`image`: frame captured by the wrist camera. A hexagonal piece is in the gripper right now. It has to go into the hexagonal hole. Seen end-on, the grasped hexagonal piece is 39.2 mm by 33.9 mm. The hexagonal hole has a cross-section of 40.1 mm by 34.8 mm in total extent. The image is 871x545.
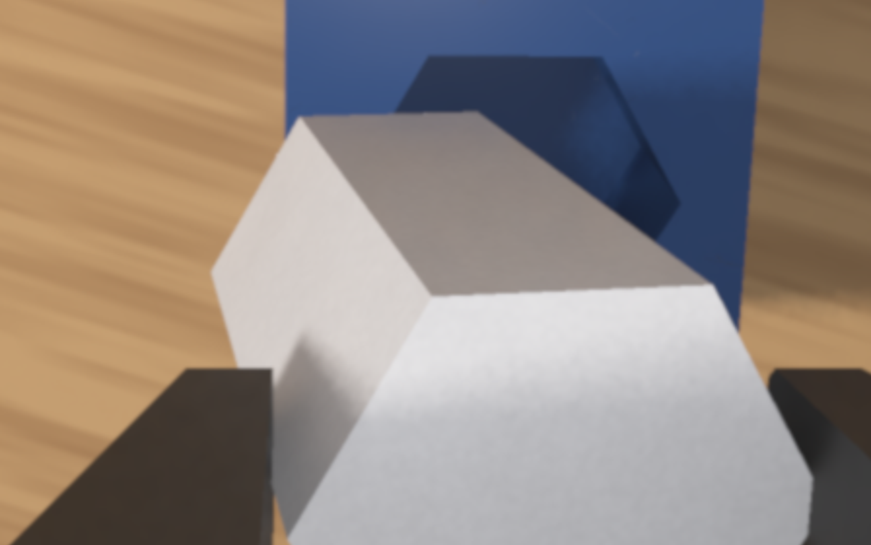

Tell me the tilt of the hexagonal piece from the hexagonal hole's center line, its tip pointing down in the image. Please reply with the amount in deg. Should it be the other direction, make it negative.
0
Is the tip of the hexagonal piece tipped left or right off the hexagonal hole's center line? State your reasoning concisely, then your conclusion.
Tip at (387, 264)
50 mm back along its center line: (504, 436)
If it were straight, that would be at (380, 440)
The difference has a component of 124.9 px right
At about 12.53 px/mm, that's 124.9 / 12.53 = 10.0 mm
Its tail end leans asin(10.0 / 50) = 12° that way, so its tip points left
Answer: left
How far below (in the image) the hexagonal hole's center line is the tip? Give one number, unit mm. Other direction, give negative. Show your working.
Tip at (387, 264), hexagonal hole at (510, 201)
Gap along the axis ≈ 14.5 mm
Pushed straight in, it lands at (388, 231)
Its miss has a component of 31.7 px down in the image
Scale that way ≈ 8.1 px/mm
Offset = 31.7 / 8.1 = 3.9 mm
Answer: +3.9
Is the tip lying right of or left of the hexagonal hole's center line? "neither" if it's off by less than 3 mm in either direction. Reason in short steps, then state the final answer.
Tip at (387, 264), hexagonal hole at (510, 201)
Gap along the axis ≈ 14.5 mm
Pushed straight in, it lands at (388, 231)
Its miss has a component of 121.2 px left
Scale that way ≈ 8.39 px/mm
Offset = 121.2 / 8.39 = 14.4 mm
Answer: left
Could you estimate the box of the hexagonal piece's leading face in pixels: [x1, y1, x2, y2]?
[221, 112, 548, 411]
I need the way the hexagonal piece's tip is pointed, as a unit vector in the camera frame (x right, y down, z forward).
[-0.14, -0.25, 0.96]
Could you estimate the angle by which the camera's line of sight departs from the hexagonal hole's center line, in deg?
14°
